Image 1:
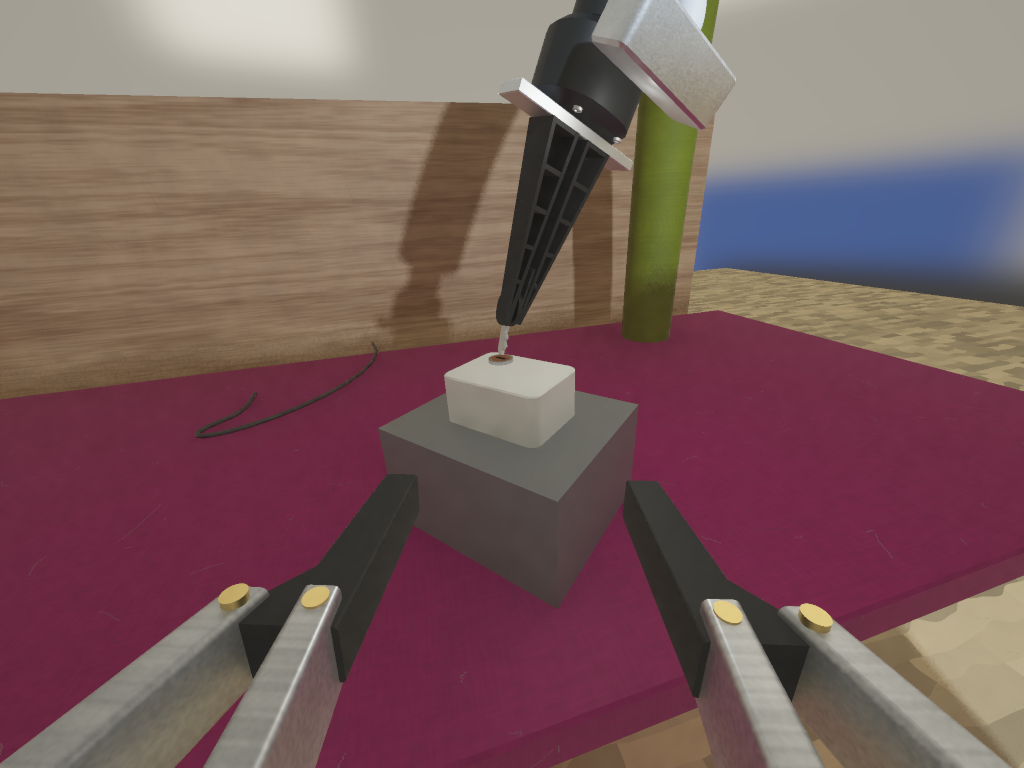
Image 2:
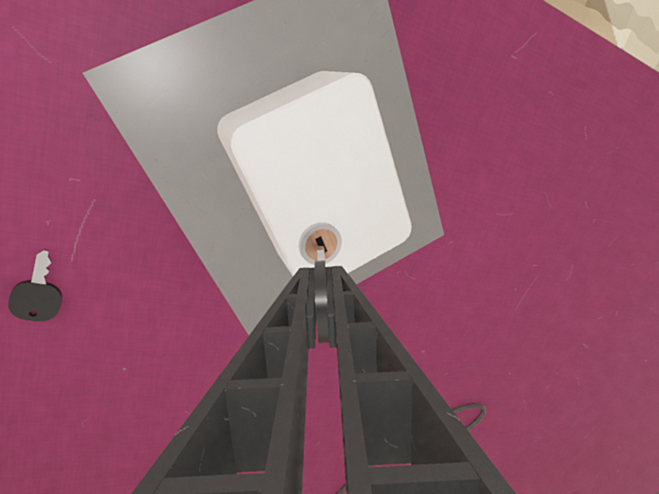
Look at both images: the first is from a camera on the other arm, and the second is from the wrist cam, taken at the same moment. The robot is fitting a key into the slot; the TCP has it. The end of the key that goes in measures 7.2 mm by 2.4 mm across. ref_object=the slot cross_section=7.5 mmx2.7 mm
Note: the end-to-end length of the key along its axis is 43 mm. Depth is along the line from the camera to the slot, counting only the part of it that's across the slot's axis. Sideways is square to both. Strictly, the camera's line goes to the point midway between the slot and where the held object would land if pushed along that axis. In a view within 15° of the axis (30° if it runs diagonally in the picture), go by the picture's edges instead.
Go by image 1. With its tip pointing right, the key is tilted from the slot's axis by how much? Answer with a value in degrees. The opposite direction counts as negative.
-13
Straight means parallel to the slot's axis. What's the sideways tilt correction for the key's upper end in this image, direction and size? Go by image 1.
Left, 13°
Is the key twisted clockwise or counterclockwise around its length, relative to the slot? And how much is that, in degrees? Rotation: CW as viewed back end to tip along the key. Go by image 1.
17° clockwise
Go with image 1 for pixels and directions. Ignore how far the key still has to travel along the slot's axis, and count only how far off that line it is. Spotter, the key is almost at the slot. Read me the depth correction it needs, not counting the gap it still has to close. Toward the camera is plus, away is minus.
+1 mm
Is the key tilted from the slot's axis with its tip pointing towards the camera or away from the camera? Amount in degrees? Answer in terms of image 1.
17° towards
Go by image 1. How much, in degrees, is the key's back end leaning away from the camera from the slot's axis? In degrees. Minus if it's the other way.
17
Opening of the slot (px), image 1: (500, 358)
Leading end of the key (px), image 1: (501, 354)
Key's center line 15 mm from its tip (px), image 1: (505, 332)
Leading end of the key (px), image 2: (320, 248)
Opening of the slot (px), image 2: (321, 245)
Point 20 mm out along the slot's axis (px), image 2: (341, 267)
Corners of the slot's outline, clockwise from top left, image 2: (314, 238), (321, 235), (327, 251), (321, 254)
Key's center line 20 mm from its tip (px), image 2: (321, 279)
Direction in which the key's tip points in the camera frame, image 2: [-0.03, -0.54, 0.84]
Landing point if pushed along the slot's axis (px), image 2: (318, 246)
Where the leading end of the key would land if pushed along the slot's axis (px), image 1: (501, 357)
